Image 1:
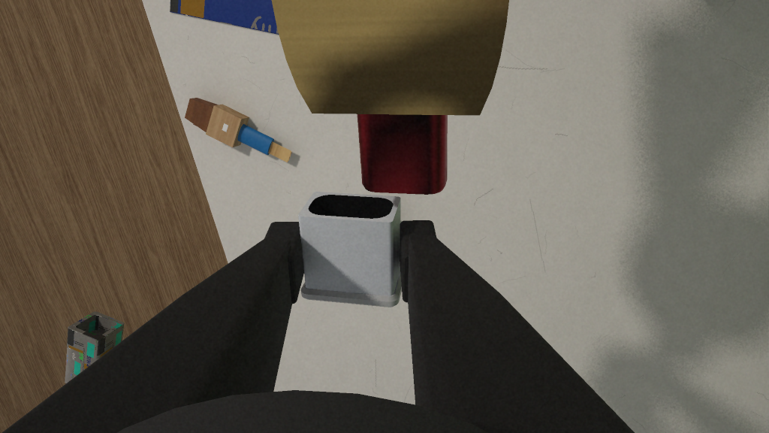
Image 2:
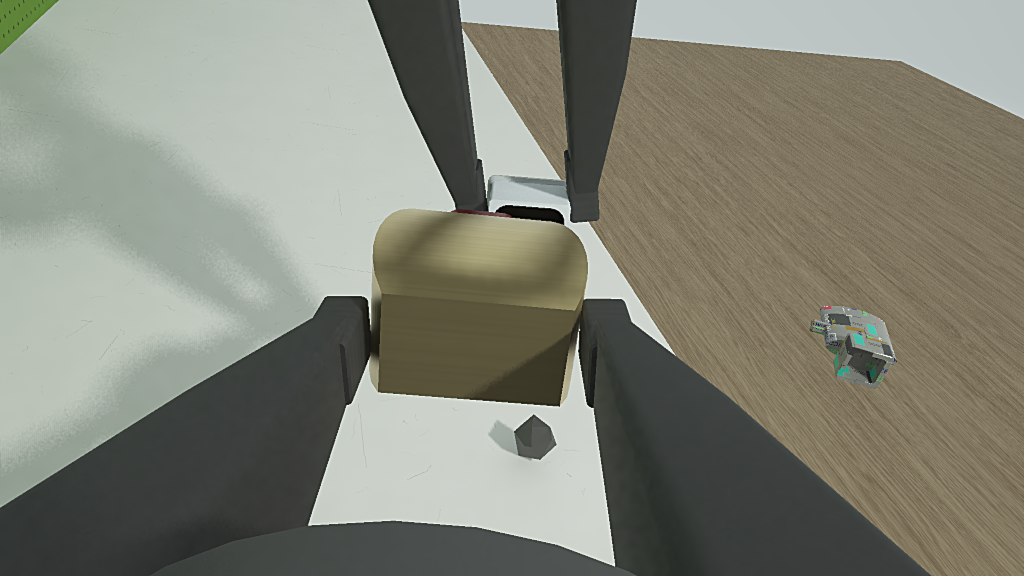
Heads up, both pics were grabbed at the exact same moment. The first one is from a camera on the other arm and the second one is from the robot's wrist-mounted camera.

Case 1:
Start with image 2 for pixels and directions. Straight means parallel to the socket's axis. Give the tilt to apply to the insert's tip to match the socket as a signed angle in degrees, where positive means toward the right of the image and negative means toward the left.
+1.8°
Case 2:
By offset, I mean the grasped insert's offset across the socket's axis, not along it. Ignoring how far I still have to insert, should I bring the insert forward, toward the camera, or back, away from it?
I should bring it back.
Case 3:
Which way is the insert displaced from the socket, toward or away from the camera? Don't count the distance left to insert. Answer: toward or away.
toward
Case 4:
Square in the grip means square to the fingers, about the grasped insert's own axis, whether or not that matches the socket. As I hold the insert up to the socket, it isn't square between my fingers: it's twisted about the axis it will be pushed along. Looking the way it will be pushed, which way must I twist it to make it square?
Counterclockwise
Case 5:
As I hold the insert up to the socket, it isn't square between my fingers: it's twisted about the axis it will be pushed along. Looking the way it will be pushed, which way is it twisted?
Clockwise
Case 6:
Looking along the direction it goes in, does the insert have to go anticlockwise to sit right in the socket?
Yes
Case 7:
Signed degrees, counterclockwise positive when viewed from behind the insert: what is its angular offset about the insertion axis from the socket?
-1.7
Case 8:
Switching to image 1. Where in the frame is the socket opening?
x=350, y=206
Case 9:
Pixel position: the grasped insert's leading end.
x=404, y=184
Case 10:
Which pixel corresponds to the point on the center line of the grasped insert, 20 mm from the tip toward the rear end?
x=402, y=112
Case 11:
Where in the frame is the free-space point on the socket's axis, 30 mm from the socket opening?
x=345, y=102
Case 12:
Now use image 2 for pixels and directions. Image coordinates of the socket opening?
x=528, y=226
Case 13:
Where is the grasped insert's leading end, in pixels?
x=480, y=228
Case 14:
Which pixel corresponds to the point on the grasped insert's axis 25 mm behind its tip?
x=478, y=256
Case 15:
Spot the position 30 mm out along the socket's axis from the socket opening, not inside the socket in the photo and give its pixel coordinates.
x=529, y=258
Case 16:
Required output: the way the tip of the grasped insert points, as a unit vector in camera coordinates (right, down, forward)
[-0.03, -0.39, 0.92]
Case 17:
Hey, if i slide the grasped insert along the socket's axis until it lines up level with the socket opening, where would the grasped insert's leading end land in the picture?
x=481, y=221
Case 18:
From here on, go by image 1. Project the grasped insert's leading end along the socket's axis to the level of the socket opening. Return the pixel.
x=404, y=210
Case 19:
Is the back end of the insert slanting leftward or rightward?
It slants leftward.
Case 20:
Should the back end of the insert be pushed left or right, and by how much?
Right, 1.8°
